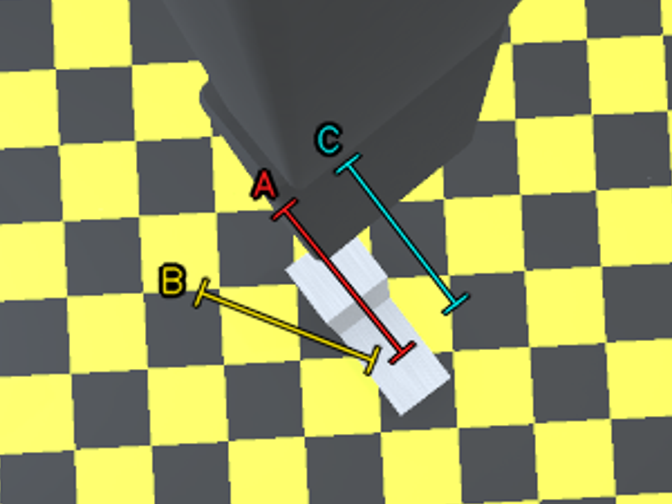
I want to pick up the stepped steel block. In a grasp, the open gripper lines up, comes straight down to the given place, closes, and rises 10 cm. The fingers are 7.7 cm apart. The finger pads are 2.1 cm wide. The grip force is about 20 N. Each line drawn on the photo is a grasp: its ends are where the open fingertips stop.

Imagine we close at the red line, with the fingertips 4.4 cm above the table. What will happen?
It's held firmly, and lifts cleanly.
